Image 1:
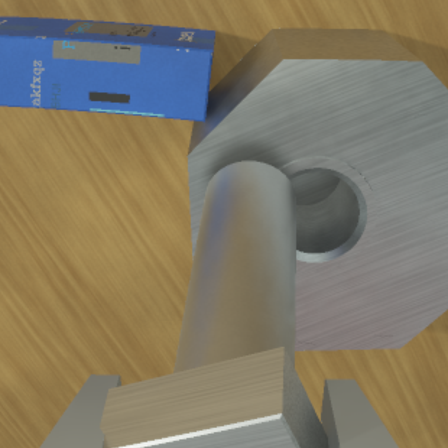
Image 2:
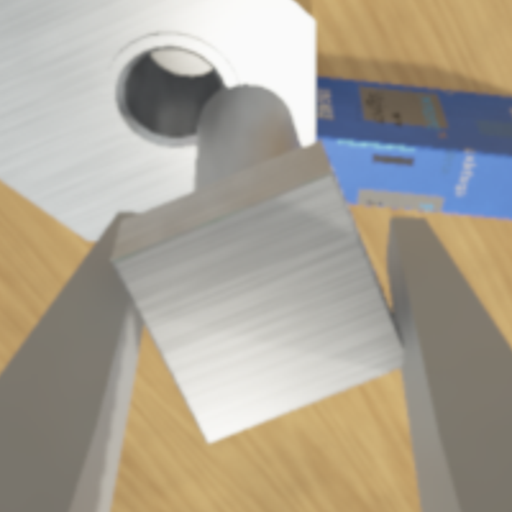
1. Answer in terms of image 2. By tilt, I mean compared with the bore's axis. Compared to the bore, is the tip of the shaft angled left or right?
Left.

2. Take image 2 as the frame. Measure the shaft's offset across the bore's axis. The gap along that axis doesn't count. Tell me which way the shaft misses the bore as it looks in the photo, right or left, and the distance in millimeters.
Right, 20 millimeters

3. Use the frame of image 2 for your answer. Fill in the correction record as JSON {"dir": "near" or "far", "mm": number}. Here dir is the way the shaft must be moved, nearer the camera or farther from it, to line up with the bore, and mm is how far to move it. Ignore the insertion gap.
{"dir": "near", "mm": 3}

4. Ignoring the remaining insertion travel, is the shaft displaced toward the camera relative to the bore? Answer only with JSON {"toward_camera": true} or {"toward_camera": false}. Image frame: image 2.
{"toward_camera": false}

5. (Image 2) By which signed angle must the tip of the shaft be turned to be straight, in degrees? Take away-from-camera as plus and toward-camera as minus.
-12°

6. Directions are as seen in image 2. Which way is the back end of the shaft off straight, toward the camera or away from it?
Toward the camera, by 12°.

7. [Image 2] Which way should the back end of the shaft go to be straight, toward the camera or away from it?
Away from the camera, by 12°.
